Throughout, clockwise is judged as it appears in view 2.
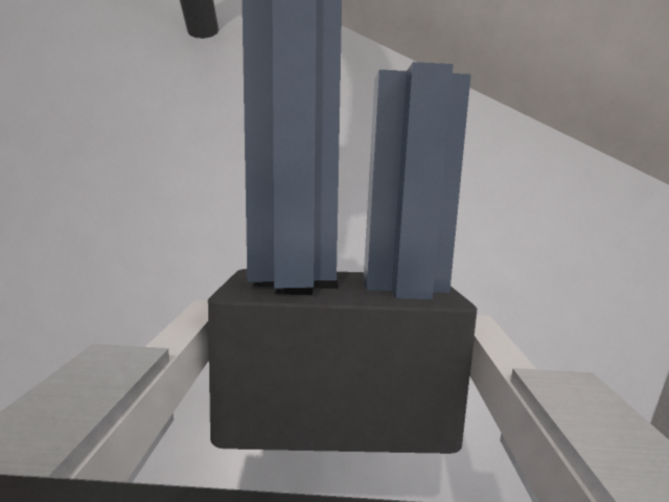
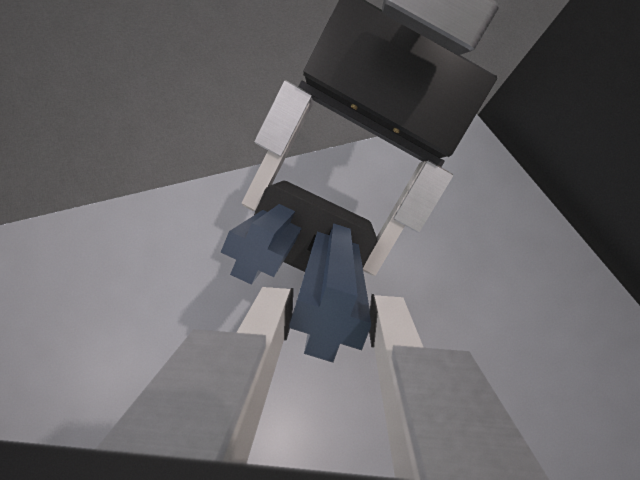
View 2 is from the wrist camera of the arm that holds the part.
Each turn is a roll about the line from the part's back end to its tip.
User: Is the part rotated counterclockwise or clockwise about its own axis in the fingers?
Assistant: clockwise
